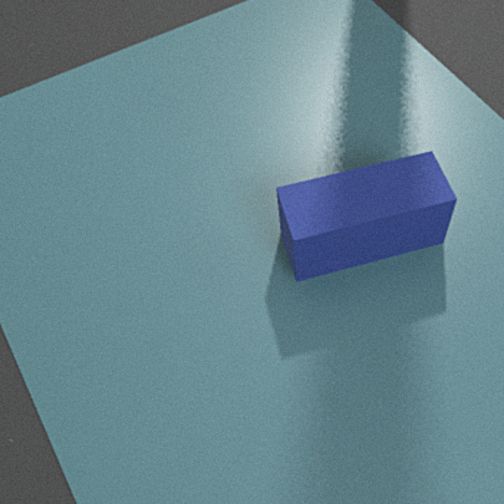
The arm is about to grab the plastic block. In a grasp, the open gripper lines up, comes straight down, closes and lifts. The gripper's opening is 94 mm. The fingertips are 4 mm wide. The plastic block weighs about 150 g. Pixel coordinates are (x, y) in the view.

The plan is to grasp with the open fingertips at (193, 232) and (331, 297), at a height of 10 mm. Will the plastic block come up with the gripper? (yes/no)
no
